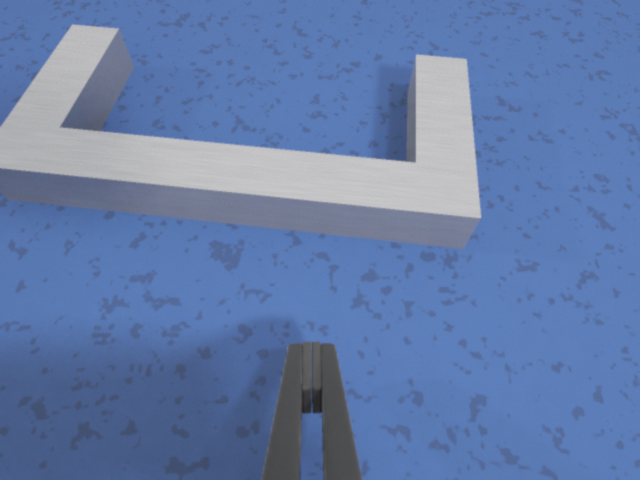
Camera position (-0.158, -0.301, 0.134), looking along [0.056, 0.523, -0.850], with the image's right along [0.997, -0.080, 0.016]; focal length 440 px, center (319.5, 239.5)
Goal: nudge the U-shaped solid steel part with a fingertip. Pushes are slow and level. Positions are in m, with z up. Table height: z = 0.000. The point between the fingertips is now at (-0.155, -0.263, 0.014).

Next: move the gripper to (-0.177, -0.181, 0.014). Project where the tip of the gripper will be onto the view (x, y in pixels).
(237, 140)

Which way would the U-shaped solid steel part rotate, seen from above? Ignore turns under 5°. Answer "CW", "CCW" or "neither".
neither

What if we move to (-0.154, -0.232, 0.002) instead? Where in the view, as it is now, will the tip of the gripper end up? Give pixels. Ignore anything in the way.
(307, 272)

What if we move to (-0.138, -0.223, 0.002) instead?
(352, 245)

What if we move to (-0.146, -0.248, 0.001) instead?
(336, 317)
